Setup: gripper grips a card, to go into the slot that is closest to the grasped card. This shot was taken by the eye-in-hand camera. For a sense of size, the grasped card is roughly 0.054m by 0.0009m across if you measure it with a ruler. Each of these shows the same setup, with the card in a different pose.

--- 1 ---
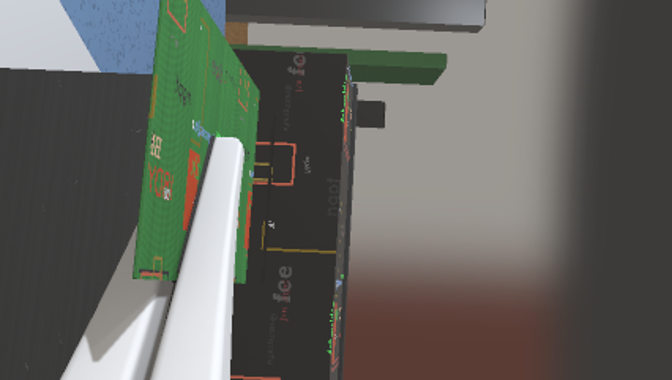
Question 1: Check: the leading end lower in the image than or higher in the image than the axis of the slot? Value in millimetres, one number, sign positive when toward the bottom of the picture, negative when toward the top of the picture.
0.0

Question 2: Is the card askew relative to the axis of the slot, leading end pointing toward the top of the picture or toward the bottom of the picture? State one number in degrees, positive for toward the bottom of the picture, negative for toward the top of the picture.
0.0

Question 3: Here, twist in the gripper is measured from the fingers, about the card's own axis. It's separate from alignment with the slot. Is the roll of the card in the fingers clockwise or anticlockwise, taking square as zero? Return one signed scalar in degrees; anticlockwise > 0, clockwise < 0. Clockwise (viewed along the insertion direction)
0.0

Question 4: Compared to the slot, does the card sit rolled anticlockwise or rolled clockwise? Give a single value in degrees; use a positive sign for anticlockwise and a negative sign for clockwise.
0.0
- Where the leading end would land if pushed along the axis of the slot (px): [268, 198]

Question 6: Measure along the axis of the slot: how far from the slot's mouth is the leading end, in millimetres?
Unclear from nearly end-on: probably 11 to 35 mm. A look from the side would settle it.

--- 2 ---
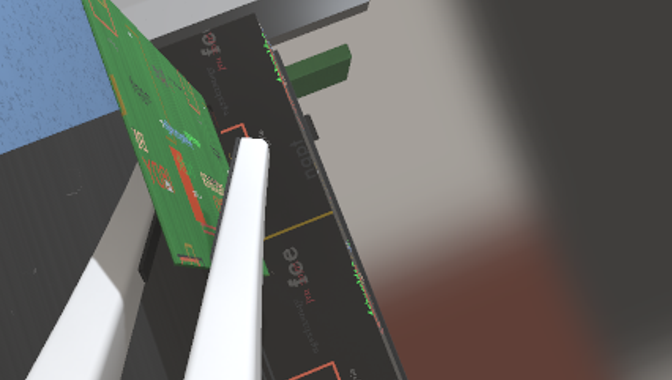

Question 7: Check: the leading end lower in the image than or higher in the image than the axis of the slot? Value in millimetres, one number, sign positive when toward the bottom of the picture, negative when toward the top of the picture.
-0.1

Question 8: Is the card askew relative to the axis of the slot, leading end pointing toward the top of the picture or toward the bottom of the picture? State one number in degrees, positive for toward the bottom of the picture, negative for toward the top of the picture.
+0.1

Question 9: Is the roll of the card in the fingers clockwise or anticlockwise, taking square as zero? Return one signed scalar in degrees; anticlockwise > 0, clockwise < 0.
+24.4

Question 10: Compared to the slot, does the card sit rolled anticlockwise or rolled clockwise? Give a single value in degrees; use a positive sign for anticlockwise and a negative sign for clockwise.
0.0
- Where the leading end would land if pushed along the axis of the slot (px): [240, 189]

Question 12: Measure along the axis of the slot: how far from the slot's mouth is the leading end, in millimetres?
Unclear from nearly end-on: probably 0 to 13 mm. A look from the side would settle it.
